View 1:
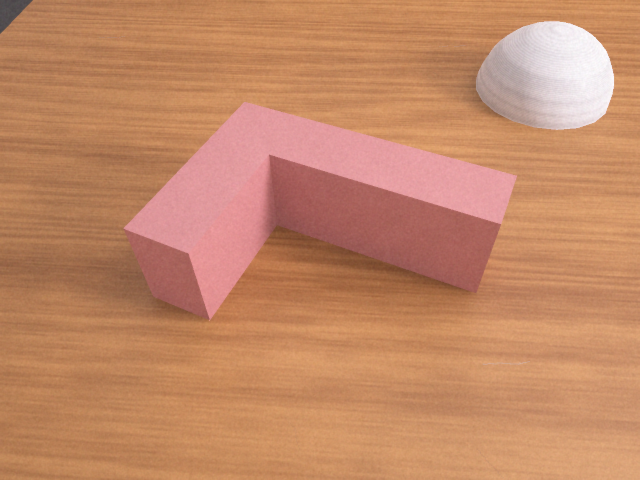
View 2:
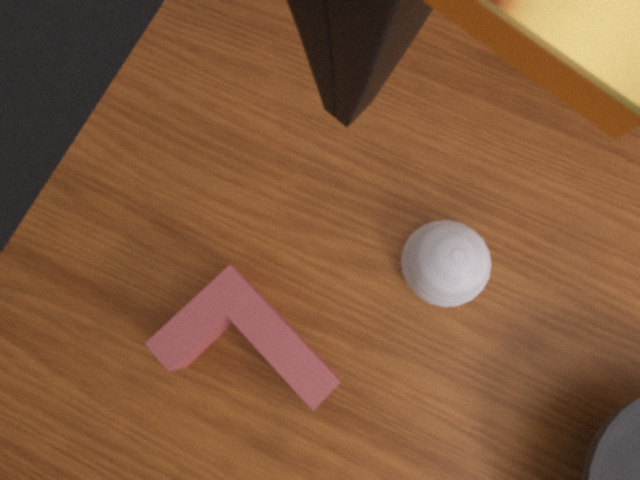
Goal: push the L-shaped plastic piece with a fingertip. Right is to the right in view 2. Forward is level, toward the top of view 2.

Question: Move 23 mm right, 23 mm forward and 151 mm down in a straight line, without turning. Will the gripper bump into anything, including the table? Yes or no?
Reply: No
